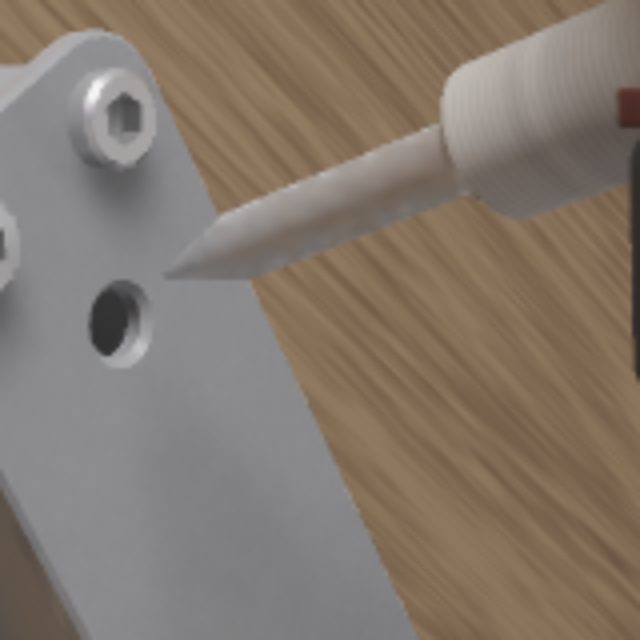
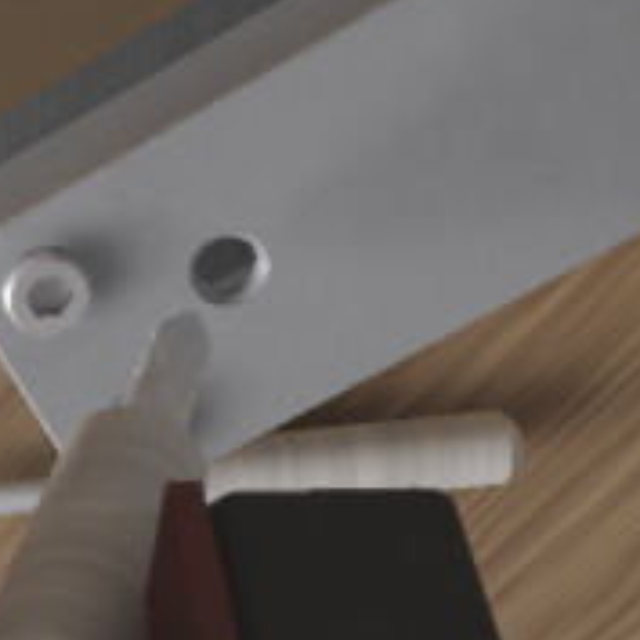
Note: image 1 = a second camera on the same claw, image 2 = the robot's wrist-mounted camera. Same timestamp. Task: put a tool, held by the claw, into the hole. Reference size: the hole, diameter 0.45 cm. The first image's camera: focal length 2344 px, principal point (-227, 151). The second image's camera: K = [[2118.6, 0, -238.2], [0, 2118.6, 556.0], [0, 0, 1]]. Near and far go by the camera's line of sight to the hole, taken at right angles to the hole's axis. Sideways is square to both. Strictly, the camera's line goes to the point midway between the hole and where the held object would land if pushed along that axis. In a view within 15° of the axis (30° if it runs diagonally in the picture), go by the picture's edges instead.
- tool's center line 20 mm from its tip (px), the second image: (147, 435)
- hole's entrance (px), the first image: (121, 324)
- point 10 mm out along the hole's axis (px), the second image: (260, 328)
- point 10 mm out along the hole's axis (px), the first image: (240, 334)
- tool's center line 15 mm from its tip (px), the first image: (351, 200)
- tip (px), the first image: (166, 275)
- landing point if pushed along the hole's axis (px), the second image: (179, 284)
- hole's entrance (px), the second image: (229, 269)
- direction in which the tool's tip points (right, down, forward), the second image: [0.31, -0.47, 0.83]

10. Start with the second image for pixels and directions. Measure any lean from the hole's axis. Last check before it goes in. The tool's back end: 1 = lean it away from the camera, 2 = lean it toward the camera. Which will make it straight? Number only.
1

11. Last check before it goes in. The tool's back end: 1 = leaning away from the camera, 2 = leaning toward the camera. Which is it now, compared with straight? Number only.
2
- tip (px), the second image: (193, 312)

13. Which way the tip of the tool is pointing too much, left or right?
It points too much to the right.

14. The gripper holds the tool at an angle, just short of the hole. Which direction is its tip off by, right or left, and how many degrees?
Right, 15.9 degrees
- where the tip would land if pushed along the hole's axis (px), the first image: (107, 271)

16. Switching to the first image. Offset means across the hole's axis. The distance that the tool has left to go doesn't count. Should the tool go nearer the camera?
No
